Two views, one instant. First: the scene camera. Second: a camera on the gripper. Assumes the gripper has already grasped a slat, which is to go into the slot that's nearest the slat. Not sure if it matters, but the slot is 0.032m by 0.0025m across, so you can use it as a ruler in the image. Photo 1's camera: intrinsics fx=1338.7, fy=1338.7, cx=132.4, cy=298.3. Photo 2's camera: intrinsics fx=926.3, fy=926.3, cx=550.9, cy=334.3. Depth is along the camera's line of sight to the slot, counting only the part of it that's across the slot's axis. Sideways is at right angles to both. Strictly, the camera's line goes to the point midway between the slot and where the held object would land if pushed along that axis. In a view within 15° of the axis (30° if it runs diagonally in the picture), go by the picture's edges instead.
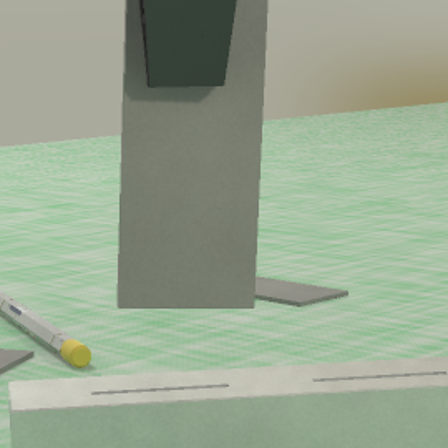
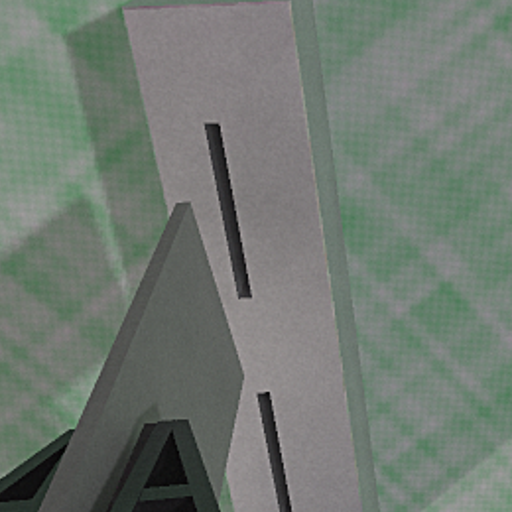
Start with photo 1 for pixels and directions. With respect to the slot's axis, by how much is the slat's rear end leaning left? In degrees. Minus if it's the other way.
-3
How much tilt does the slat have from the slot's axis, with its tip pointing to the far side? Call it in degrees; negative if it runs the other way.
-2
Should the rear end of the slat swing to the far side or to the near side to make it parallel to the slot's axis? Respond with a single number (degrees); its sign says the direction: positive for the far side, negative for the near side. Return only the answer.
-2
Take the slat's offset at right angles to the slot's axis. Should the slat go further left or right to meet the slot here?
left
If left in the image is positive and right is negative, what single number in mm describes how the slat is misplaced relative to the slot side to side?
-6.3 mm
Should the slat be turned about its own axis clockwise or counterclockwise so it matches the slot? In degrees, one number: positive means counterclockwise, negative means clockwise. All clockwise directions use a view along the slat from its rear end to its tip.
-4
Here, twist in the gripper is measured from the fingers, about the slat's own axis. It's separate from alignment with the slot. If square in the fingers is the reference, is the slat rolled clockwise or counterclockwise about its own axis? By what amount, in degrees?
Counterclockwise, 4°
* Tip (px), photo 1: [186, 308]
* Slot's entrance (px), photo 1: [160, 389]
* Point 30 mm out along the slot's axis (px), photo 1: [156, 261]
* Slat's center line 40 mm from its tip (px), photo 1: [192, 130]
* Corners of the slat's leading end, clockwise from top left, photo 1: [116, 307], [251, 306], [254, 308], [118, 309]
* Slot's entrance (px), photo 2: [229, 214]
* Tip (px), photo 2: [212, 293]
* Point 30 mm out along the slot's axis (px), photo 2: [195, 286]
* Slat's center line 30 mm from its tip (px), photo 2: [180, 401]
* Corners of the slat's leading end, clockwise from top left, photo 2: [176, 202], [190, 200], [244, 375], [232, 377]
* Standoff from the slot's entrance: 19.0 mm
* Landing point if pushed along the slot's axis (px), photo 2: [231, 248]
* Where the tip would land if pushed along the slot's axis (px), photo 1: [187, 388]
